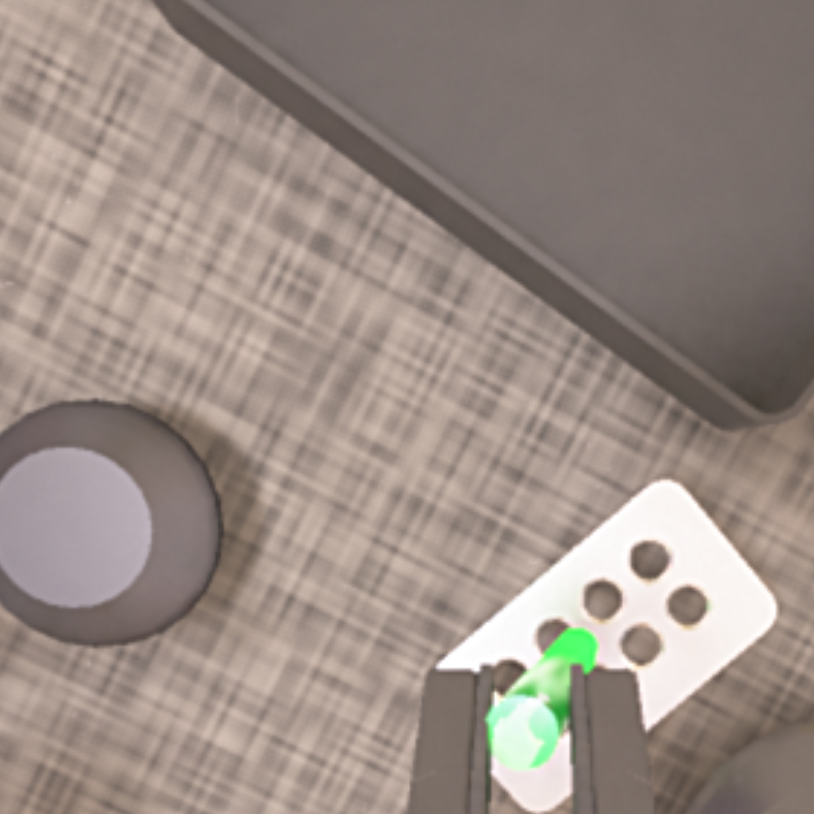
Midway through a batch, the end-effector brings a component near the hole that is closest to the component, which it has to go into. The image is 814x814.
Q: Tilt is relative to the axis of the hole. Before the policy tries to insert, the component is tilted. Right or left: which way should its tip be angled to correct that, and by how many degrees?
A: Left, 12 degrees
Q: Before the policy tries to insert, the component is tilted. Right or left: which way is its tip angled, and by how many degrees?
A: Right, 12 degrees
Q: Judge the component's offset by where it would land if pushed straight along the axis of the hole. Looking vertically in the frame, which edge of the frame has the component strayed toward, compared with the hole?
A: The top edge
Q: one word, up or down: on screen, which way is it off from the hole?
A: up
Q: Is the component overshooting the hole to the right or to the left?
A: right
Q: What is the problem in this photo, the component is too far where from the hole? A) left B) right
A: B
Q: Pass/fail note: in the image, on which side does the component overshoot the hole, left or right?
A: Right
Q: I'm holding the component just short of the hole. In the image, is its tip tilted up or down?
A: Down
